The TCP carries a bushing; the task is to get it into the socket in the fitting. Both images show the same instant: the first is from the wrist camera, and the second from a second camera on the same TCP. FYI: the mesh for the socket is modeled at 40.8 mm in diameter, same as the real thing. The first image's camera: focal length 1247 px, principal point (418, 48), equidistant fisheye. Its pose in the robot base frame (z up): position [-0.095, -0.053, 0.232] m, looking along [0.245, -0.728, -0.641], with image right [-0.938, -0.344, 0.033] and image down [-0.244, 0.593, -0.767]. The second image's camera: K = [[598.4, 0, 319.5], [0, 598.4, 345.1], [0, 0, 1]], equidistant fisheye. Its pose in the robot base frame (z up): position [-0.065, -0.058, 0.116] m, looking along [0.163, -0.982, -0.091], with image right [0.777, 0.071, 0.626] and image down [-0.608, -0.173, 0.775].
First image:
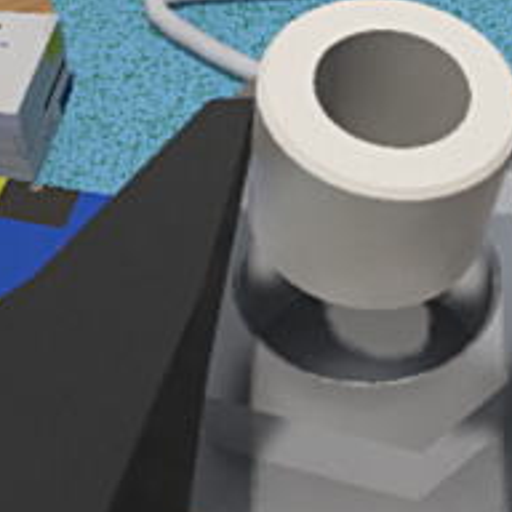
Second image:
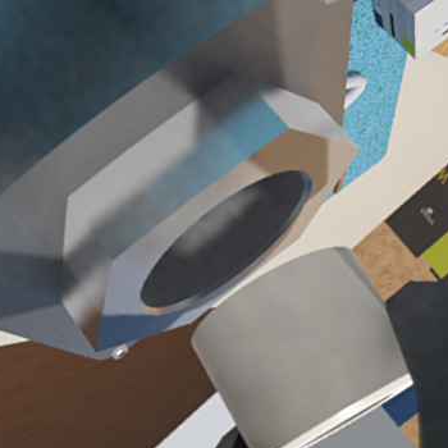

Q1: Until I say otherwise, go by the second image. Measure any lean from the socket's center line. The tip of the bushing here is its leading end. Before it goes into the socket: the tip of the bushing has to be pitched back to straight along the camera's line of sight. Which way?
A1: Toward the lens
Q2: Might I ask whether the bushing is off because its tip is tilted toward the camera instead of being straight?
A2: No
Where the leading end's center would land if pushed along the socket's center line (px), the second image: (230, 246)
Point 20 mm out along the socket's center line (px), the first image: (367, 188)
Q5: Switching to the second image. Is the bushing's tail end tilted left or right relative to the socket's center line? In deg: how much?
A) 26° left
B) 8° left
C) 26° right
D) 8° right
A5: B
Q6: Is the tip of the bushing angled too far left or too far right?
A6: Too far right
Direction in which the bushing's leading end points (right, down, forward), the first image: [-0.16, 0.69, 0.71]
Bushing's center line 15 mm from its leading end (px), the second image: (312, 366)
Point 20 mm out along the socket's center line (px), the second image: (290, 323)
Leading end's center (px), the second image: (274, 301)
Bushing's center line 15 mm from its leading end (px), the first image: (380, 144)
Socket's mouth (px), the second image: (228, 246)
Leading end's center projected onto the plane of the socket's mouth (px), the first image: (366, 268)
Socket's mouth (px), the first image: (366, 274)
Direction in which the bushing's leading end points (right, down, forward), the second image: [-0.50, -0.85, 0.17]
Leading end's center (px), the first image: (367, 207)
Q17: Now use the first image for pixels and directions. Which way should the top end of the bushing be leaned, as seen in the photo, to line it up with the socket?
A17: Left
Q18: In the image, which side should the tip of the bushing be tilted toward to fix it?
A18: Right
